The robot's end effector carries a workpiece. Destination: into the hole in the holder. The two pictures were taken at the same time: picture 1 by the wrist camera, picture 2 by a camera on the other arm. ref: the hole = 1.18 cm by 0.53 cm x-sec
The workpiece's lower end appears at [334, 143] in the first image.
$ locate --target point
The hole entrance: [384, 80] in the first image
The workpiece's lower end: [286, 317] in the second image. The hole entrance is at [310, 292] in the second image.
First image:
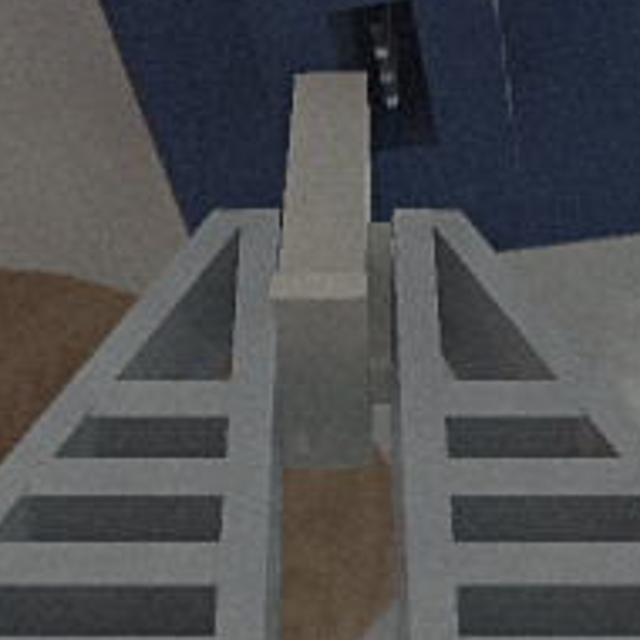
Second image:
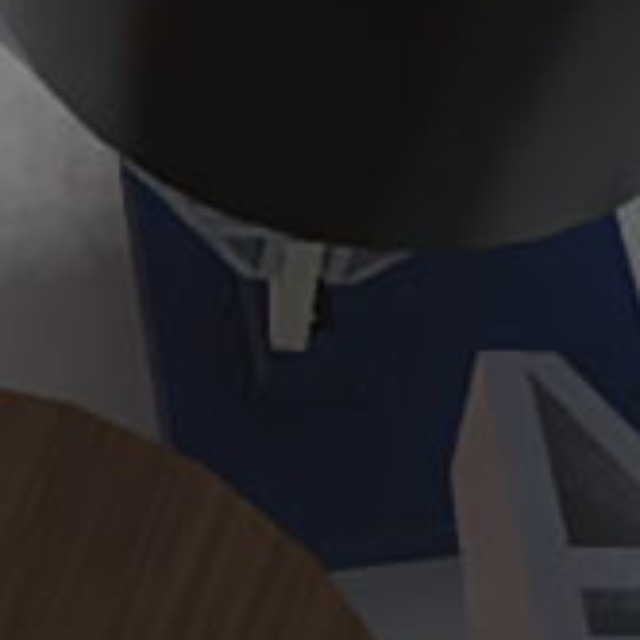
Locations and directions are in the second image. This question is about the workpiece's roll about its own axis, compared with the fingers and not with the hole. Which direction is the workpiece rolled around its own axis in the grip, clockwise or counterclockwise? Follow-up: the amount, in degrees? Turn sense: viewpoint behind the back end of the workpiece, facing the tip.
2 degrees counterclockwise

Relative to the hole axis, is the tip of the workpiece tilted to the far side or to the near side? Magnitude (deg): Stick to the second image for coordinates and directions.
7 degrees to the near side

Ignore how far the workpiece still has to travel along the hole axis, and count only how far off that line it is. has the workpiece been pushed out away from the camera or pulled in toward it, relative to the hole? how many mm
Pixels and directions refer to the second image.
pulled in toward the camera, 5.0 mm

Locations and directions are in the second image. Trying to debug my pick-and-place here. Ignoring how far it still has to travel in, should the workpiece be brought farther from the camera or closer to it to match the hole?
Farther

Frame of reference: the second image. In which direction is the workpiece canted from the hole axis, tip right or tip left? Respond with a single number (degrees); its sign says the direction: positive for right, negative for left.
2

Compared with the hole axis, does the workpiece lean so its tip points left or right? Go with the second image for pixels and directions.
right

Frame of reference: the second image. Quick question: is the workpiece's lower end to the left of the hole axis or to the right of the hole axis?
left

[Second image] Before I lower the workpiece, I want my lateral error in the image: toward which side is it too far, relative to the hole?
The left.

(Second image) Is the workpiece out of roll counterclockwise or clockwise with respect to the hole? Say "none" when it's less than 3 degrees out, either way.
clockwise

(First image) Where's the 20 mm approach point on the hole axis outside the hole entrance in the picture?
[389, 313]

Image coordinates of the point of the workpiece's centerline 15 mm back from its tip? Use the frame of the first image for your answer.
[328, 288]

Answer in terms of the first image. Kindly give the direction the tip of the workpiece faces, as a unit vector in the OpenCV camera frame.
[0.03, -0.67, 0.74]

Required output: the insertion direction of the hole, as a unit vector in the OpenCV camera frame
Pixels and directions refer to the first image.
[0.01, -0.77, 0.64]

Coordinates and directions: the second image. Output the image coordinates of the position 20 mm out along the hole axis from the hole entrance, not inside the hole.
[328, 213]

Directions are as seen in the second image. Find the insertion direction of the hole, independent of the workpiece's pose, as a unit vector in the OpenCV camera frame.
[-0.01, 0.37, 0.93]

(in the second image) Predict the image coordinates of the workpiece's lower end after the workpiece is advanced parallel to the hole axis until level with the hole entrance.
[286, 320]

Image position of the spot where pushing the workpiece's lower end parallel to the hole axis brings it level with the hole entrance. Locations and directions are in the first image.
[335, 134]
